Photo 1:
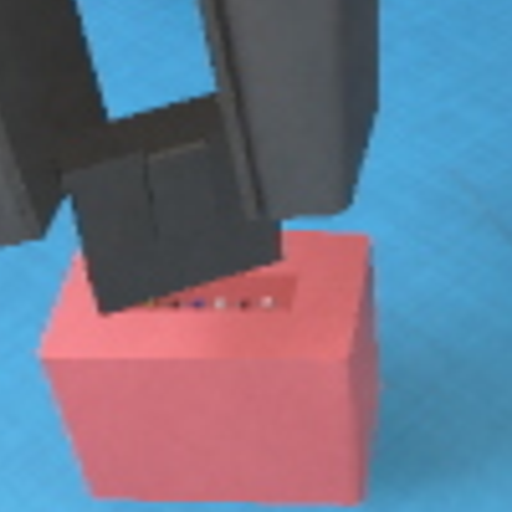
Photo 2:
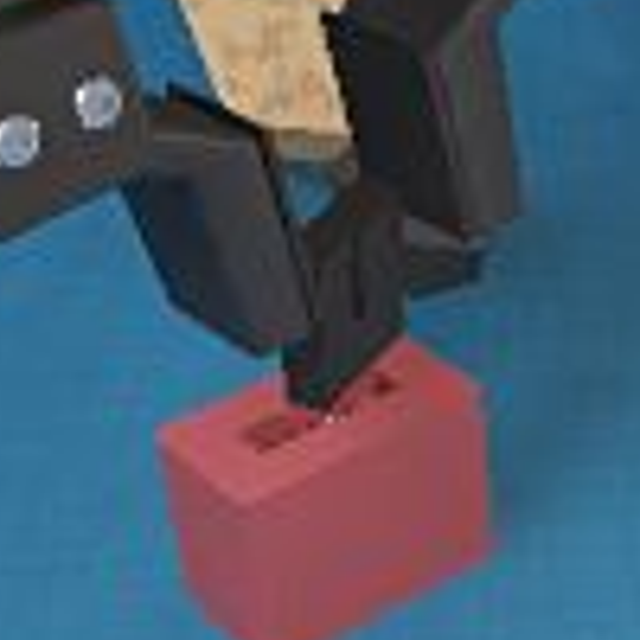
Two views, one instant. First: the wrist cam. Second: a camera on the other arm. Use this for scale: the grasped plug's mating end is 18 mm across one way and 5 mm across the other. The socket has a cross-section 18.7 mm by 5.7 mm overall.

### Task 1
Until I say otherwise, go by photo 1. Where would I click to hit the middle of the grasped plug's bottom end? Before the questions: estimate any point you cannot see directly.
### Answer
[185, 273]

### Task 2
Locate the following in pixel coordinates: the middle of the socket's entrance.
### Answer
[206, 291]

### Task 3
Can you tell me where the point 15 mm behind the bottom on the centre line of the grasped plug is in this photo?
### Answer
[169, 151]

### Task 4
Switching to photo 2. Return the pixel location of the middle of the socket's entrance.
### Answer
[318, 409]

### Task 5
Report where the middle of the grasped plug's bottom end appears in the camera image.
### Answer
[347, 367]

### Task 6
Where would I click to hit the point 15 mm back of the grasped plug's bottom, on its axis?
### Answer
[340, 246]

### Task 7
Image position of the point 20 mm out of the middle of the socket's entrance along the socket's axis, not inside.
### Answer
[295, 255]

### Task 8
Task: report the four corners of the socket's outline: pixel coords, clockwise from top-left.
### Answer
[234, 432], [372, 367], [401, 387], [261, 454]

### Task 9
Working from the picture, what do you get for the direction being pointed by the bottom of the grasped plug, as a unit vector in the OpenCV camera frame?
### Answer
[0.00, 0.85, 0.52]

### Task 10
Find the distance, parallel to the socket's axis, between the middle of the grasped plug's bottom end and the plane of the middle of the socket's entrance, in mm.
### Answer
8 mm

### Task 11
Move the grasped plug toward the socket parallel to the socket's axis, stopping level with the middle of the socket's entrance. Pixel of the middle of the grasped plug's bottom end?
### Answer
[355, 431]

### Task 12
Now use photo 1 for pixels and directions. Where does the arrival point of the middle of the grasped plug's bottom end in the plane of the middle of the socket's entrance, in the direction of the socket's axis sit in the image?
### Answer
[198, 335]

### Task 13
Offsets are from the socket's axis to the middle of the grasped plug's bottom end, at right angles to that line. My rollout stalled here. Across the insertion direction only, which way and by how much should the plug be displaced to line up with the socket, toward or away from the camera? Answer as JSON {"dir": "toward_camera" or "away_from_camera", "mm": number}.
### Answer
{"dir": "away_from_camera", "mm": 6}

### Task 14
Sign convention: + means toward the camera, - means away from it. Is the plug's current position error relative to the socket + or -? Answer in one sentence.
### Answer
The error is +.

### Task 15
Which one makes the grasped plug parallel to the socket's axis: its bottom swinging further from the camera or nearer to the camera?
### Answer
nearer

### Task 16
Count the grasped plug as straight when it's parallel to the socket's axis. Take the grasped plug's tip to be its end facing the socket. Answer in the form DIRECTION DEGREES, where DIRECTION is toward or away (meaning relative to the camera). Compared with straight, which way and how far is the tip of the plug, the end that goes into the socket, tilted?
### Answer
away 3.5

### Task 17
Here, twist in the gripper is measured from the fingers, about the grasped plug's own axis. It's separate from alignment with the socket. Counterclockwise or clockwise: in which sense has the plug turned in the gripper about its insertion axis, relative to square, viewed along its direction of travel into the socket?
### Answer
Counterclockwise

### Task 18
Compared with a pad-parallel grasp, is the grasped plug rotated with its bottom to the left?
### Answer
yes

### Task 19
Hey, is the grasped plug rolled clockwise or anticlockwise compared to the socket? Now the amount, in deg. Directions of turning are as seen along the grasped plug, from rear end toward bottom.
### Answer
anticlockwise, 27.5 deg

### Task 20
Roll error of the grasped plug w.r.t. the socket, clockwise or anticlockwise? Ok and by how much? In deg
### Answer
anticlockwise, 27.5 deg

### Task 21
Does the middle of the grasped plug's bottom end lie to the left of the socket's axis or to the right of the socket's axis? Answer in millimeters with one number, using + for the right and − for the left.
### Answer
-2

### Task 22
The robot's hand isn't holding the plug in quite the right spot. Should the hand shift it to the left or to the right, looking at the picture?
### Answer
It should shift it to the right.

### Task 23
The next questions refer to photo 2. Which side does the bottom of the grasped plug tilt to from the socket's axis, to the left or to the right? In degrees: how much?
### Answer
left, 4.2 deg

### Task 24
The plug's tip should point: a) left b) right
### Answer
b
